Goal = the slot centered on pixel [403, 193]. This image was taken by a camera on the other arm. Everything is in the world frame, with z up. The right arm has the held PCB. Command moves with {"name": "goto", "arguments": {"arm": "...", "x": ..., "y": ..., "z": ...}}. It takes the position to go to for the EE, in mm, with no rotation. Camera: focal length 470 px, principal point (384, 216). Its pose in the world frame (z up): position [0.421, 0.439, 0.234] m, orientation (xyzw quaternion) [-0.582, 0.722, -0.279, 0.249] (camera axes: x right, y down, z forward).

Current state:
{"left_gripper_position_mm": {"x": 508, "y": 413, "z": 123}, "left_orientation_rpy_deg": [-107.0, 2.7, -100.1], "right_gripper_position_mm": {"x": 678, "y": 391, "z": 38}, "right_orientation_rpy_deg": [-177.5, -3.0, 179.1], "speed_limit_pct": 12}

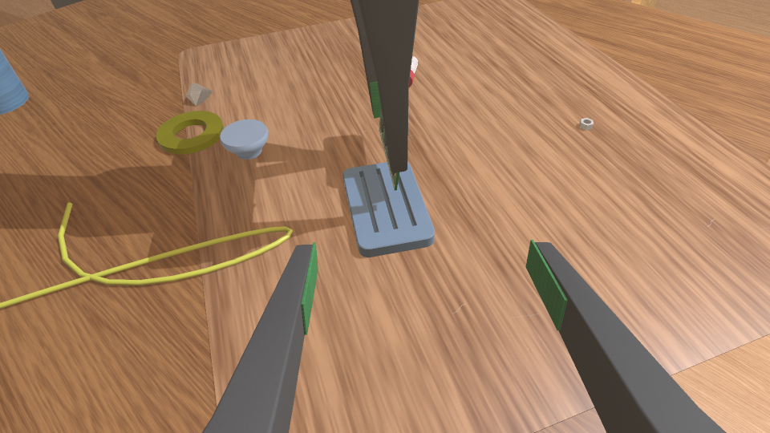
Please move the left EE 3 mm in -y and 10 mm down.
{"name": "goto", "arguments": {"arm": "left", "x": 508, "y": 410, "z": 113}}
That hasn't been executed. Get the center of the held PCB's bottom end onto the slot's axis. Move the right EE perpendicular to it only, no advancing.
{"name": "goto", "arguments": {"arm": "right", "x": 651, "y": 385, "z": 38}}
